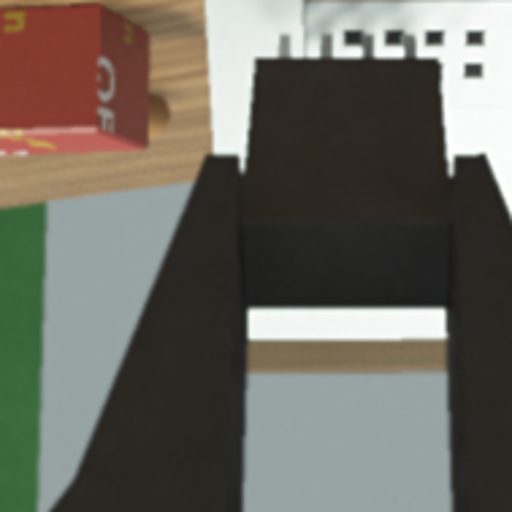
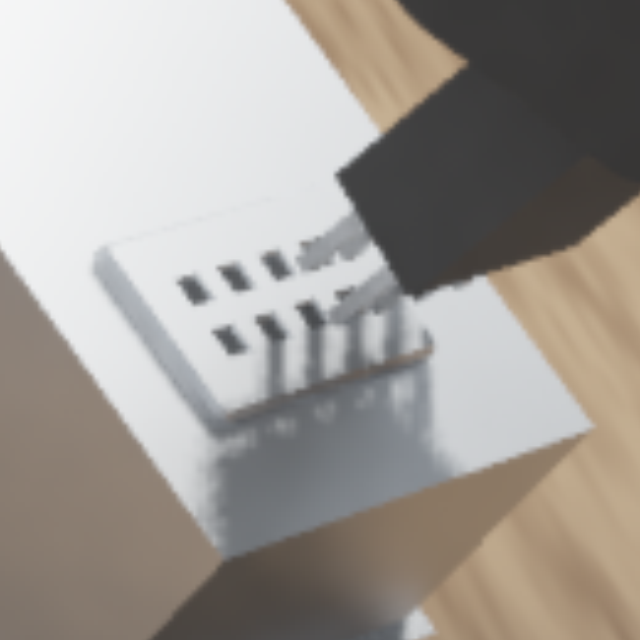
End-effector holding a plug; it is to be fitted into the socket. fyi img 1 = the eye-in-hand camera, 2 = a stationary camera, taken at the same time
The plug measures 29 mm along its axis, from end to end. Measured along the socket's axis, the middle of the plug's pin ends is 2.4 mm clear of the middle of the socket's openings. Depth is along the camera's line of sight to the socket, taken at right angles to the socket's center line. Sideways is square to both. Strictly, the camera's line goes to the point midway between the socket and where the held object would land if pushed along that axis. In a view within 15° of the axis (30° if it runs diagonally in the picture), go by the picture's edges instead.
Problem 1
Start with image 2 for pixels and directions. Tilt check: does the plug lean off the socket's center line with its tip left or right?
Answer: left
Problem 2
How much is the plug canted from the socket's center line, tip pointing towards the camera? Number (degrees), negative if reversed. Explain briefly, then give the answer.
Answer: If it were straight, the plug would be seen about 53° from end-on
It's seen about 51° from end-on
Its back end leans 53 - 51 = 2° closer to the camera, so its tip points farther from the camera
Answer: -2
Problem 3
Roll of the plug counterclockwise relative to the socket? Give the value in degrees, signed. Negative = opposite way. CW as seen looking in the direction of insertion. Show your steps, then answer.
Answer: Across its tip, its midline runs from (360, 238) to (401, 307)
Matched to the socket, that would run from (360, 238) to (401, 307)
So it's rolled about 0°
Answer: 0
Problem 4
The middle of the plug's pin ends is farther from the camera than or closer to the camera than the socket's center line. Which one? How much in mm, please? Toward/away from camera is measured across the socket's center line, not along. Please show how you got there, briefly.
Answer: Image 2: tip at (380, 273), socket at (275, 296)
Image 1: tip at (347, 56), socket at (414, 54)
Let g be the gap along the axis, d the offset away from image 2's camera, and s the offset to the right in image 2
s ≈ 3.4 mm
In image 2 it looks 4.9 mm out along the axis: 0.79 g + 0.61 d = 4.9
In image 1 it looks -5.6 mm across the axis (right is positive): -0.96 d - 0.27 s = -5.6
Solving: g = 2.4 mm, d = 4.9 mm
Answer: farther, 4.9 mm
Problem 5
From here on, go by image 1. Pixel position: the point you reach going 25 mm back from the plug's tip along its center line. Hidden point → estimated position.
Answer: (346, 230)
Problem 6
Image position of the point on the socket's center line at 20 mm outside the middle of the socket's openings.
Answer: (422, 208)
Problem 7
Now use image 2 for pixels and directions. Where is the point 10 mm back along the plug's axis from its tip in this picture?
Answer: (490, 183)
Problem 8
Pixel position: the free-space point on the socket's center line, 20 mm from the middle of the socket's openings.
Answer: (474, 79)
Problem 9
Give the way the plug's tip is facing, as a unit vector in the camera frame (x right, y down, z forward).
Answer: [-0.69, 0.46, 0.56]
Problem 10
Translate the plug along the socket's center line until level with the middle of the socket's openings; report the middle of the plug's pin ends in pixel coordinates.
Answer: (357, 298)
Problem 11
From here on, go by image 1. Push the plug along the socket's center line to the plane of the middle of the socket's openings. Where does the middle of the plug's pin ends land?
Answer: (347, 40)
